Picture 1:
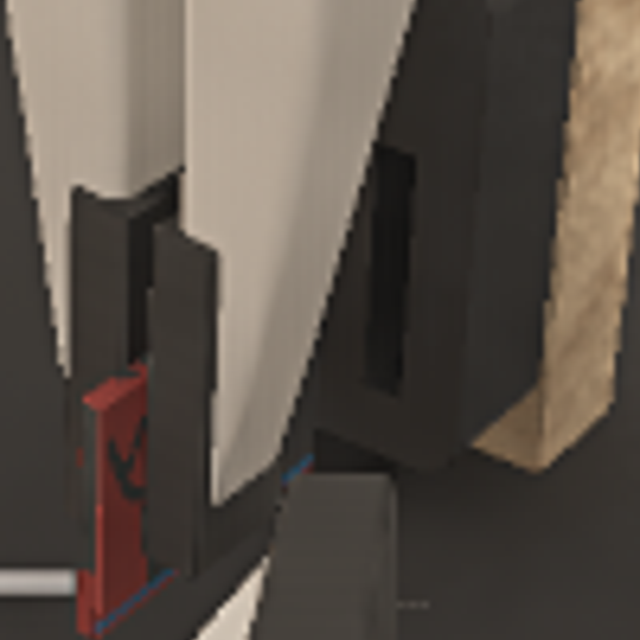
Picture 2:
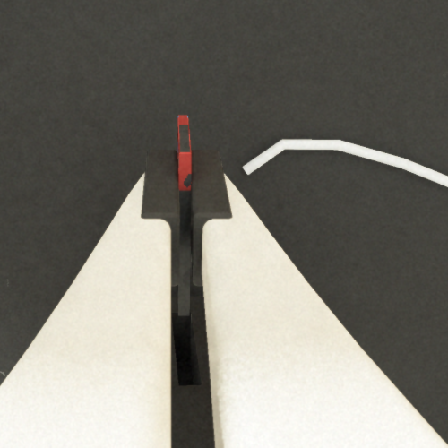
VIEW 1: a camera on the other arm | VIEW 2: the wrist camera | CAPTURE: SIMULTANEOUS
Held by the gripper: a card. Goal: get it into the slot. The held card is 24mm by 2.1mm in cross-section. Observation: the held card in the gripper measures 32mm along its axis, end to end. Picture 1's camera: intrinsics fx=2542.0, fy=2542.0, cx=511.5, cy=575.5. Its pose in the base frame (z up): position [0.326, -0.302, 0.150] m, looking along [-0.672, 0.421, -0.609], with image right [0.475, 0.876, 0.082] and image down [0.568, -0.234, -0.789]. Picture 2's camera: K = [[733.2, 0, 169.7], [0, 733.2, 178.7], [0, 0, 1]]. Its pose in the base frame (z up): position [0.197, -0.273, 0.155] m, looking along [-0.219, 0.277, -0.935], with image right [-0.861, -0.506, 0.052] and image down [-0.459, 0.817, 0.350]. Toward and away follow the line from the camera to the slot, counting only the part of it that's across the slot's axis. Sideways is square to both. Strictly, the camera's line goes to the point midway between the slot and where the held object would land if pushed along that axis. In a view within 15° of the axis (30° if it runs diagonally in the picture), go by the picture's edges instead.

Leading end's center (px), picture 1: [313, 355]
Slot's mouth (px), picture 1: [388, 274]
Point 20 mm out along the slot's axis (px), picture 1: [263, 367]
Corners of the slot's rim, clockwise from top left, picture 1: [376, 141], [416, 156], [400, 399], [362, 384]
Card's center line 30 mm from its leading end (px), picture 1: [103, 512]
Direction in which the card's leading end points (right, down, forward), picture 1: [0.51, -0.49, 0.70]
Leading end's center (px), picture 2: [182, 285]
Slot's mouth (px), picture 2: [185, 346]
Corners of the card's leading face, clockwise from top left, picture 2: [177, 258], [186, 258], [189, 316], [178, 316]
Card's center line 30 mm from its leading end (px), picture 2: [183, 142]
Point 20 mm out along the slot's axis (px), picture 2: [185, 257]
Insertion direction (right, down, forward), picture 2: [0.00, 0.94, 0.35]
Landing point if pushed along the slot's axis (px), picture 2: [182, 339]
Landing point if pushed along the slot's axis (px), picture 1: [390, 297]

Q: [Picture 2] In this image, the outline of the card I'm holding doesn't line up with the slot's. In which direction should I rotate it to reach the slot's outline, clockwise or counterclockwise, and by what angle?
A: Counterclockwise, 3°.

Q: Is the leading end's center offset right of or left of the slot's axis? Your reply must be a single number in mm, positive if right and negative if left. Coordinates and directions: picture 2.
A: -0.6

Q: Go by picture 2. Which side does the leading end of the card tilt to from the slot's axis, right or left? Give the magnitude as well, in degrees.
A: 0°

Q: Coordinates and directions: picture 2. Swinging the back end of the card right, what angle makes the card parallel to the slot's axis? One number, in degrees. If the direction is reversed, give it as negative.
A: 0

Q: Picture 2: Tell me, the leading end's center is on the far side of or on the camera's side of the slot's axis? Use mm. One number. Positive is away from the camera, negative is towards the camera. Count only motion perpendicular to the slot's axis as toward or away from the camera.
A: +2.2

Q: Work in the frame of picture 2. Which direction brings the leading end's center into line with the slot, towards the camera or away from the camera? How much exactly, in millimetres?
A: Towards, 2.2 mm
